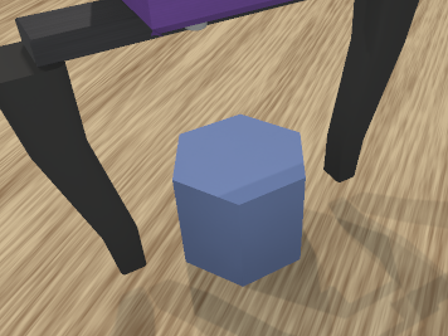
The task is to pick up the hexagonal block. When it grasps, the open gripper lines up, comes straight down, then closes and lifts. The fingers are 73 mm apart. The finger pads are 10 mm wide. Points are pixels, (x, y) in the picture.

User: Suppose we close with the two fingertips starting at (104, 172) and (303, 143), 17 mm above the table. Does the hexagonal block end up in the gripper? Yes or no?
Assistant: No
